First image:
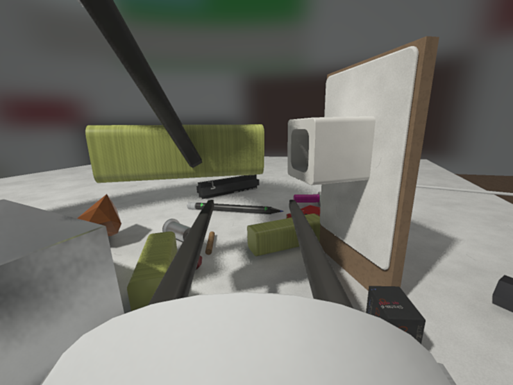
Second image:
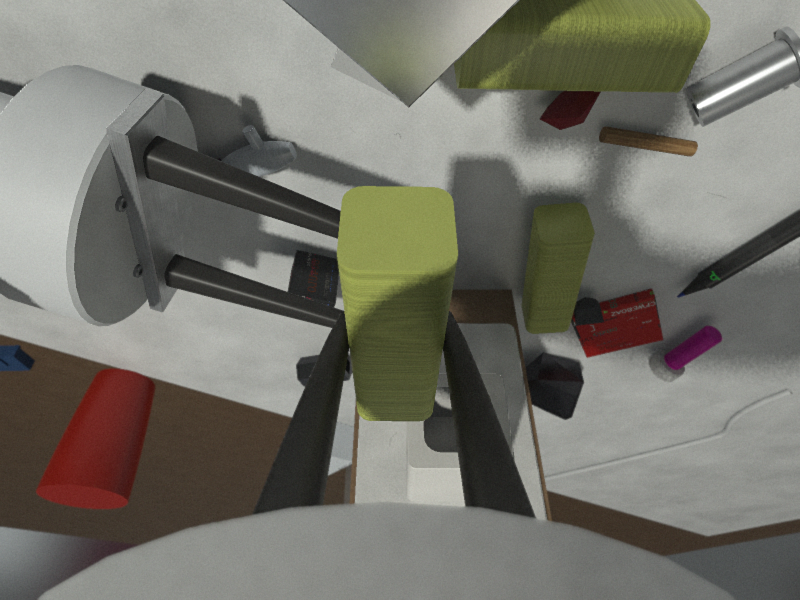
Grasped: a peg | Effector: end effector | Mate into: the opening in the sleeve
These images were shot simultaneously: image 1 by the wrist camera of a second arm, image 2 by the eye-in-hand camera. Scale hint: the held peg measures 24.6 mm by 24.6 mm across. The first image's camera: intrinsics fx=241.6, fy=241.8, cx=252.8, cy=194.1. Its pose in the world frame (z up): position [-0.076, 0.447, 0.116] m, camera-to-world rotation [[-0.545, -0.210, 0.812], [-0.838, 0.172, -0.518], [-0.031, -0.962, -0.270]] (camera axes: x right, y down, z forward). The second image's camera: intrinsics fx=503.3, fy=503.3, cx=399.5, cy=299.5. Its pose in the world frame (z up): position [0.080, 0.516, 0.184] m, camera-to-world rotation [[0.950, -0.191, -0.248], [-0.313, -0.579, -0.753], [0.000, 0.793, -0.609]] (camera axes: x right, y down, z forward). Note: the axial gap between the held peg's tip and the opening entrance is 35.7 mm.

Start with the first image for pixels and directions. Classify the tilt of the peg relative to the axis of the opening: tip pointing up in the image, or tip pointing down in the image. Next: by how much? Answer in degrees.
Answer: 1.4 deg down
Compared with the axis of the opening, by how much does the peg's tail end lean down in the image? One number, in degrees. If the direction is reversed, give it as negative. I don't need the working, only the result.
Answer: -1.4
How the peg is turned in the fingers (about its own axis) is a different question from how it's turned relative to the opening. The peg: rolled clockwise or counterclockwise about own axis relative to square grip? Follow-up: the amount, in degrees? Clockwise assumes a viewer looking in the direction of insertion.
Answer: 0.0 deg
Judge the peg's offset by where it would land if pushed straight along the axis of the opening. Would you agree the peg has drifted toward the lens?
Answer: Yes
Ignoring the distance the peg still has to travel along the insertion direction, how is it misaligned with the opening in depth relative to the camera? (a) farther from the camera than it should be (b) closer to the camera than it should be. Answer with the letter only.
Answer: b
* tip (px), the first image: x=257, y=148
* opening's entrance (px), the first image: x=299, y=150
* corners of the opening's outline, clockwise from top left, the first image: x=291, y=129, x=309, y=129, x=308, y=174, x=290, y=167
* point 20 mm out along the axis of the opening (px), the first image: x=270, y=152
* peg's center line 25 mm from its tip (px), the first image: x=210, y=150
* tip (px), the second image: x=395, y=386
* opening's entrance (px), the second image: x=458, y=418
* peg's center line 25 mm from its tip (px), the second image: x=395, y=347
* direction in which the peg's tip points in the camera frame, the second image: [-0.01, 0.59, 0.81]
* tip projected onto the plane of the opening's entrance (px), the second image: x=396, y=429
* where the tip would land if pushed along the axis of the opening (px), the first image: x=317, y=145
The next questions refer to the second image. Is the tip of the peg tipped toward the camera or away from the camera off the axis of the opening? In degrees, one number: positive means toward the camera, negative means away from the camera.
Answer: -1.2
